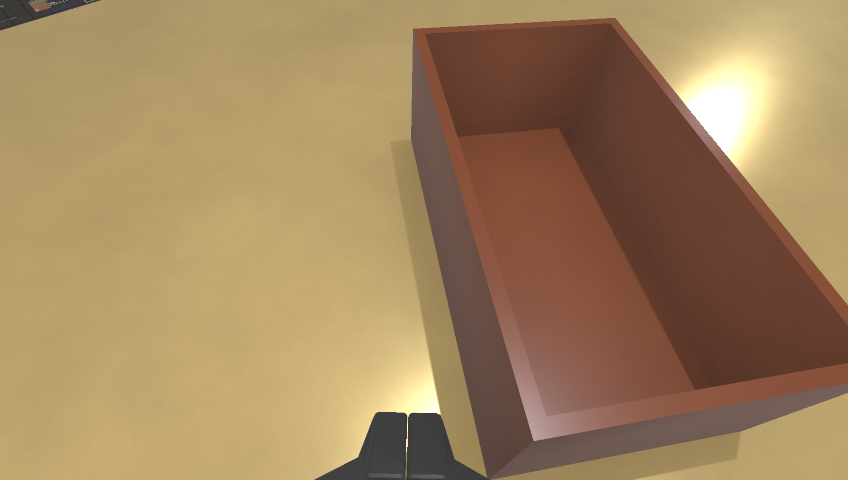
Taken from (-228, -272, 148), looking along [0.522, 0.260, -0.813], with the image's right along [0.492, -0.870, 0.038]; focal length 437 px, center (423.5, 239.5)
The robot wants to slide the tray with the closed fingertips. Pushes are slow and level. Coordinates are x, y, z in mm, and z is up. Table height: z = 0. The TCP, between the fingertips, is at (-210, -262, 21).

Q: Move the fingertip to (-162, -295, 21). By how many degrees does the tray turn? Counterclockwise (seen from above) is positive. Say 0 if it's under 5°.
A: 22

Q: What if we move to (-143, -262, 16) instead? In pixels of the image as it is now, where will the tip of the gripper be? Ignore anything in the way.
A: (503, 279)

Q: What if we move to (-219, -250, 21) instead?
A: (349, 464)
